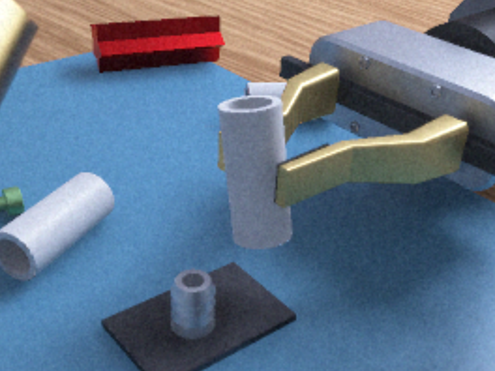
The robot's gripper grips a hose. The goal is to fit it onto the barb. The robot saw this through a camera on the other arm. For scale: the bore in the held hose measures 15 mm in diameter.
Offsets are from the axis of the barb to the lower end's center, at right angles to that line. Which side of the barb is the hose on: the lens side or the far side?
the far side
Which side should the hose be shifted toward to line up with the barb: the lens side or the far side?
the lens side
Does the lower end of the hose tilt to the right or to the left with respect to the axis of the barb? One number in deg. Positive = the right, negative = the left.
8
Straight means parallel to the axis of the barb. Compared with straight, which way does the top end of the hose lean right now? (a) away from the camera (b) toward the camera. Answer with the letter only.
a
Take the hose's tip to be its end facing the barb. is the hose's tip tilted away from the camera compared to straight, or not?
no
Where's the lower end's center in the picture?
[262, 236]
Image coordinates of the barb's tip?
[193, 280]
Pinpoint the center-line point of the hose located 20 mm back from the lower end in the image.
[257, 182]
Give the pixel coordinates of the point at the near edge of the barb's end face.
[191, 292]
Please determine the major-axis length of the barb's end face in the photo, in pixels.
36
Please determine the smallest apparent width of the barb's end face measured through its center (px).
23
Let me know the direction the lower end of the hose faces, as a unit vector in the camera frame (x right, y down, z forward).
[0.09, 0.91, 0.40]
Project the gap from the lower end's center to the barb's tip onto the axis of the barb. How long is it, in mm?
2.4 mm
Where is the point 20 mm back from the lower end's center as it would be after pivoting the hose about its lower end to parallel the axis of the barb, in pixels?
[266, 187]
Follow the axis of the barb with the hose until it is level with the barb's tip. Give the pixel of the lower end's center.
[262, 242]
